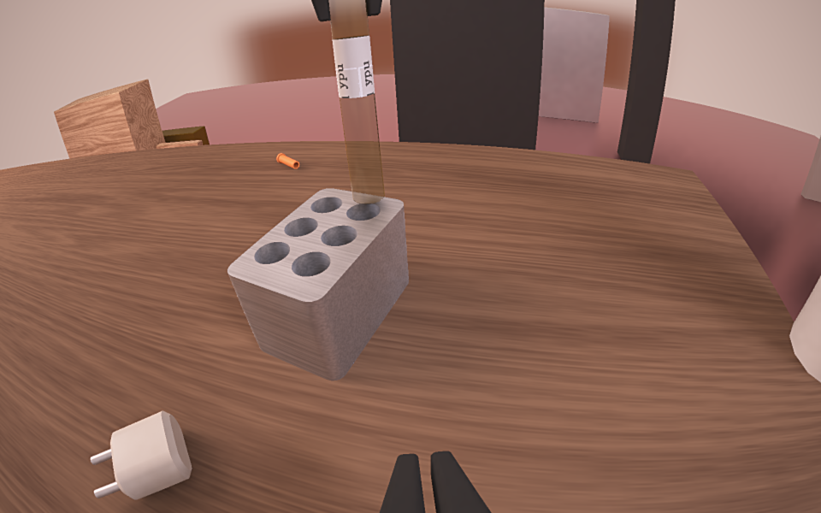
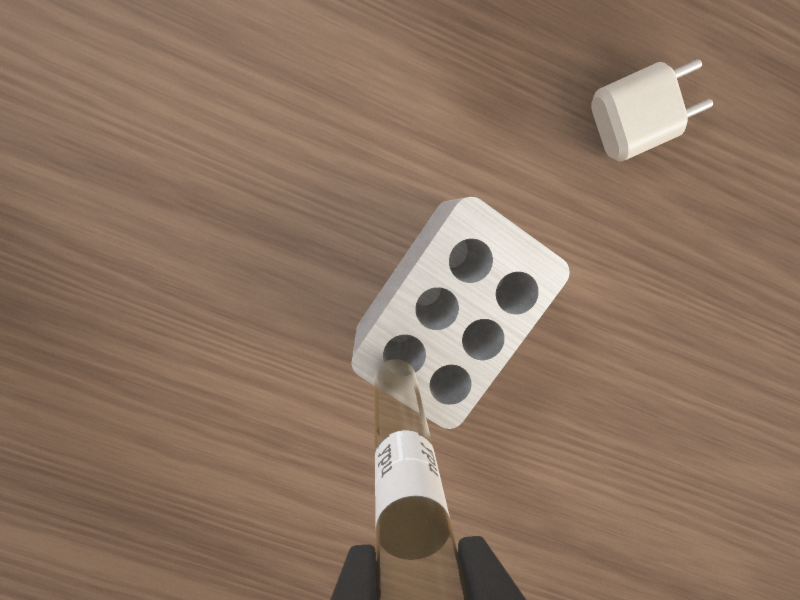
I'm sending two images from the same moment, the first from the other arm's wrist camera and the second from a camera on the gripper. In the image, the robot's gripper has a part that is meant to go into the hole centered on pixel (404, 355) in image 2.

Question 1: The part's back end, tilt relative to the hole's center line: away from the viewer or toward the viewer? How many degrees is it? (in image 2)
Away, 3°
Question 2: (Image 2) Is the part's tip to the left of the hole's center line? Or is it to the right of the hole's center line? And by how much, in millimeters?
Left, 5 mm
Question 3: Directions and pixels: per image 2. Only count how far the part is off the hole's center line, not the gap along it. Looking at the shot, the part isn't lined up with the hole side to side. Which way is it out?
Left
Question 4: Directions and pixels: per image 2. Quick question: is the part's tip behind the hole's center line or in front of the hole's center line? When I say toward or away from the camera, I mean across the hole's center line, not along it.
Behind
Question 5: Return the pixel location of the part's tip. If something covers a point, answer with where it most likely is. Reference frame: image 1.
(369, 198)
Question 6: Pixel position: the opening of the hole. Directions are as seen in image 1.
(363, 211)
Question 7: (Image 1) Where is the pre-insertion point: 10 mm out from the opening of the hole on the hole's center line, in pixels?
(361, 194)
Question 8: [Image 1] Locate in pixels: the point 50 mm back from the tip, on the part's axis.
(358, 107)
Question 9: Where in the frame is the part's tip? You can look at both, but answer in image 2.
(394, 378)
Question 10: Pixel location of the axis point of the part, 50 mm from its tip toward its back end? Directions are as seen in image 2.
(403, 445)
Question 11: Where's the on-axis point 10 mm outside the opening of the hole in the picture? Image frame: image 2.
(406, 363)
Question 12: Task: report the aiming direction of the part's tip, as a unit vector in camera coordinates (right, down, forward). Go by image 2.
[-0.06, -0.24, 0.97]
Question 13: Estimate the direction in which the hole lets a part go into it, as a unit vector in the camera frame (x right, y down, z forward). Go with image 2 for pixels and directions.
[-0.06, -0.19, 0.98]
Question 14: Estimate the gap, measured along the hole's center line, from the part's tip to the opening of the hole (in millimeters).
3 mm
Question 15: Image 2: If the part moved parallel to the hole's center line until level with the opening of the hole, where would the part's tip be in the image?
(394, 375)
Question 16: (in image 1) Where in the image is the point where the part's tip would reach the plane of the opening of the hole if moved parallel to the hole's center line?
(369, 202)
